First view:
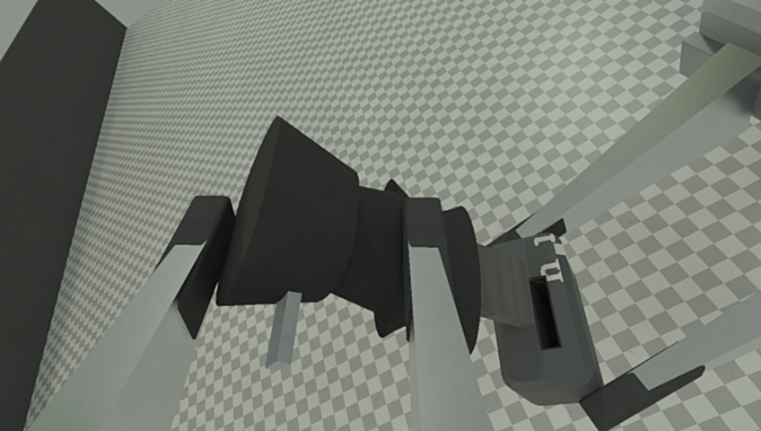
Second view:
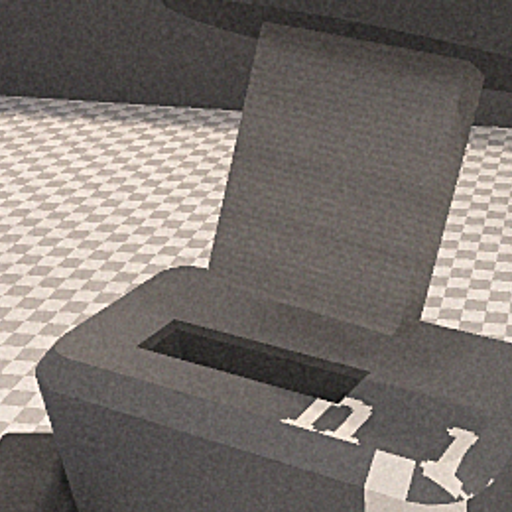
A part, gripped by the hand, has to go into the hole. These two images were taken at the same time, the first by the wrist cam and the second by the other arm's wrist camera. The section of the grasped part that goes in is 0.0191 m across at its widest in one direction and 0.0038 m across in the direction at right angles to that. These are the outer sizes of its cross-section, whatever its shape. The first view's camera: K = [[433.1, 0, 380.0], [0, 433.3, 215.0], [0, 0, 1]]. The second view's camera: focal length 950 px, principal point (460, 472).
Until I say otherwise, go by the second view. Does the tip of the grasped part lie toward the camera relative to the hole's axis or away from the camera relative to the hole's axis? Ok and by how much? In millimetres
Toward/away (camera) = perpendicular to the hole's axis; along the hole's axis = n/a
0.0 mm
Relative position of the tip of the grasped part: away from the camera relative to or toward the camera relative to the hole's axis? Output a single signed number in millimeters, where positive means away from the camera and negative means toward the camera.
0.0
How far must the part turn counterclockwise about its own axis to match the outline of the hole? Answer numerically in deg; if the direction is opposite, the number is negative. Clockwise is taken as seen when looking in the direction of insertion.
+1.3
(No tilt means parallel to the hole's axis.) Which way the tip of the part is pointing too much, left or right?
It points too much to the left.
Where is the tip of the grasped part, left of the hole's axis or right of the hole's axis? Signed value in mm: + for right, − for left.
+5.4
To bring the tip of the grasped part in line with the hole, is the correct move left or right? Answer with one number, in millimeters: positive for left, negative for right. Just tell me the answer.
+5.4
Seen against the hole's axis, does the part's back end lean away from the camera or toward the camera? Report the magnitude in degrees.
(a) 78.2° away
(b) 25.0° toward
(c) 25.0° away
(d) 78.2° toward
c
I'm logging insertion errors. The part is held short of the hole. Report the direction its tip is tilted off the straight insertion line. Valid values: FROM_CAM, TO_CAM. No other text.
TO_CAM
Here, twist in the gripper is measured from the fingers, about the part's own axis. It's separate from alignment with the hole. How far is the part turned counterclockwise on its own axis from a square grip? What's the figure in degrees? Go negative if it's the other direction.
-3.4
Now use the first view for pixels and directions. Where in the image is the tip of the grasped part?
(525, 293)
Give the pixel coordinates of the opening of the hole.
(543, 311)
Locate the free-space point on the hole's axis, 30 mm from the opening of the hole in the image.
(516, 270)
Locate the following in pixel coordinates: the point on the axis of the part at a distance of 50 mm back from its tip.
(365, 243)
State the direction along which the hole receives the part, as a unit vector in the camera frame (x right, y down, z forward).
[0.48, 0.47, 0.74]
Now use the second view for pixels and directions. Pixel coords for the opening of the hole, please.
(251, 359)
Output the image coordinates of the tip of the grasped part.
(308, 309)
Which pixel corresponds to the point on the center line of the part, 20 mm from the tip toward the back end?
(366, 71)
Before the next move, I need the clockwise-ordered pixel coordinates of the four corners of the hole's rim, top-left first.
(145, 345), (175, 323), (361, 373), (336, 398)
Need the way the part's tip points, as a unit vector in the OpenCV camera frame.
[-0.27, 0.95, 0.17]
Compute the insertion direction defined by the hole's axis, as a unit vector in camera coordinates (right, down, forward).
[-0.01, 0.78, 0.63]
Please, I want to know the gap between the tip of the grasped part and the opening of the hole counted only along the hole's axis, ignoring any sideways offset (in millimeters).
4.4 mm
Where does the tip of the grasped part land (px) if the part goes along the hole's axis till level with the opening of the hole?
(312, 353)
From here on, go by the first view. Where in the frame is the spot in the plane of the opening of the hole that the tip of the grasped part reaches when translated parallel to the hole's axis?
(528, 298)
